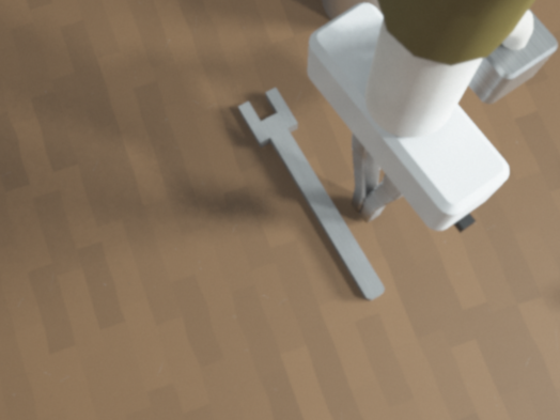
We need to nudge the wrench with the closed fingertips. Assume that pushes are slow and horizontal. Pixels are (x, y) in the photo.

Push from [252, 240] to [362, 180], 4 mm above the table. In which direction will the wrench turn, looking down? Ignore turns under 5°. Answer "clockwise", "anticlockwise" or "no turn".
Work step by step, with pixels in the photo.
In the photo, it goes mostly right.
The center of mass is at [309, 185].
The push's line passes below the center of mass.
Pushing right, below the center of mass, turns it counterclockwise.
Answer: anticlockwise
